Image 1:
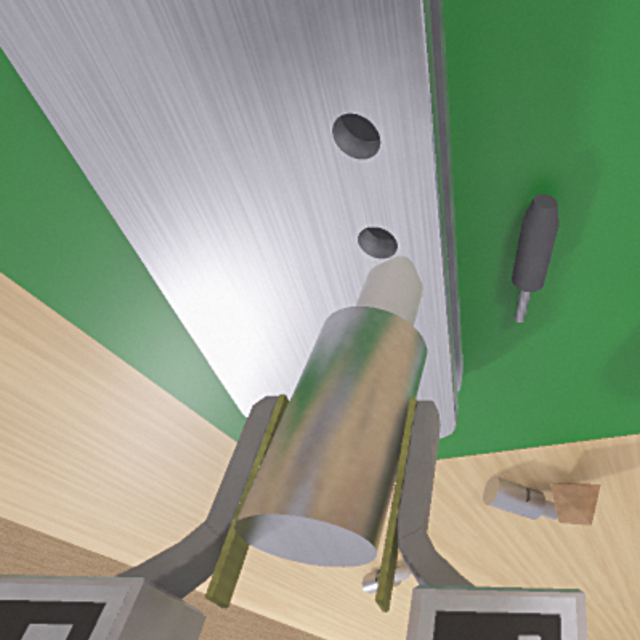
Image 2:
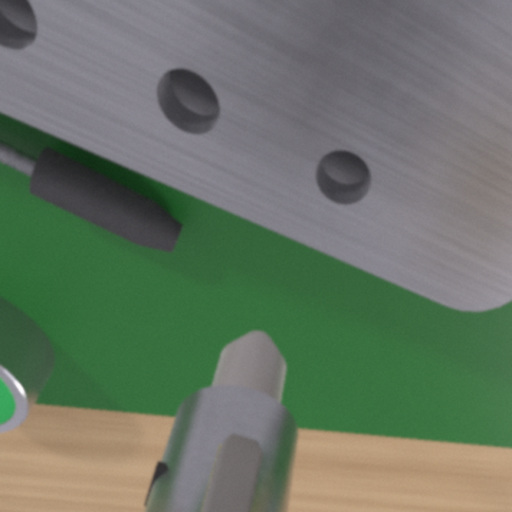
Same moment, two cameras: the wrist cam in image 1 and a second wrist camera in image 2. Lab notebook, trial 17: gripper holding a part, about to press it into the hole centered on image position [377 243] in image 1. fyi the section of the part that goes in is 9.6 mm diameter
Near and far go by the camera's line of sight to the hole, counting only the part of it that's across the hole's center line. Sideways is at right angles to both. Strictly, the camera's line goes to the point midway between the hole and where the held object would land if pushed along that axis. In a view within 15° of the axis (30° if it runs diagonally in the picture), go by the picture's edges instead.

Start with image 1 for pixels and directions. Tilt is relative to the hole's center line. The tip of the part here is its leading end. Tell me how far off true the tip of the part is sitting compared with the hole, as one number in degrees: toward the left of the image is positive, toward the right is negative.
-3°
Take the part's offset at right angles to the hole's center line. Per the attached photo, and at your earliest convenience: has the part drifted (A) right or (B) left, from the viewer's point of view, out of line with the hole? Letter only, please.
A
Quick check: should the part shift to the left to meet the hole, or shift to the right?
It should shift to the left.
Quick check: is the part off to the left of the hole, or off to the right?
It's off to the right.
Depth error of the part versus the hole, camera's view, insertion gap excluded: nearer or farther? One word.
nearer
